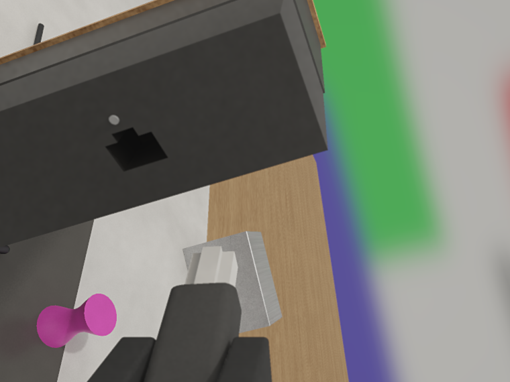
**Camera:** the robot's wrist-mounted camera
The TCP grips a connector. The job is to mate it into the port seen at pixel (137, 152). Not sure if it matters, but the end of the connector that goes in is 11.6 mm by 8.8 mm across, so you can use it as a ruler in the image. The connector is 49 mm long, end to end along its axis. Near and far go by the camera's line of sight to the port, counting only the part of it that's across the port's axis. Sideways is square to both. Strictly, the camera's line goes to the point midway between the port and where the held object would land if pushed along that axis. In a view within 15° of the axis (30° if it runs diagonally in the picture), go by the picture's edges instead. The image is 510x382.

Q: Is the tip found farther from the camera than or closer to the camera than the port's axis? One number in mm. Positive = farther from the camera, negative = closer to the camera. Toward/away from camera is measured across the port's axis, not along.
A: 23.5
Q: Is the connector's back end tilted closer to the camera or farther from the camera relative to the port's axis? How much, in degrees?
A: farther, 1.4°
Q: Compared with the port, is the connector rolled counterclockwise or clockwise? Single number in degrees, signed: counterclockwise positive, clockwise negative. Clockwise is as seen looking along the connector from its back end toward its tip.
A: -16.8
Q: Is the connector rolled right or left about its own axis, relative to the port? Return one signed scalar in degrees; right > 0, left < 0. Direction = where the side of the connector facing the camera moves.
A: 16.8
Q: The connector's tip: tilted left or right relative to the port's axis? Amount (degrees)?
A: left, 2.2°
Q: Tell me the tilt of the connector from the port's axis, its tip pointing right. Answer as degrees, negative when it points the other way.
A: -2.2
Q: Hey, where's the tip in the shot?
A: [215, 259]
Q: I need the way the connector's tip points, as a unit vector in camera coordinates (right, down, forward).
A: [-0.08, -0.67, 0.74]
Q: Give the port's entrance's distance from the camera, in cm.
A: 10.9 cm
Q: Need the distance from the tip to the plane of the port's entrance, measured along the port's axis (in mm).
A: 1.6 mm
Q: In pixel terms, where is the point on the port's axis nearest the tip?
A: [134, 155]
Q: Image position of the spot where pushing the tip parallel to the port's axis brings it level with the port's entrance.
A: [216, 255]
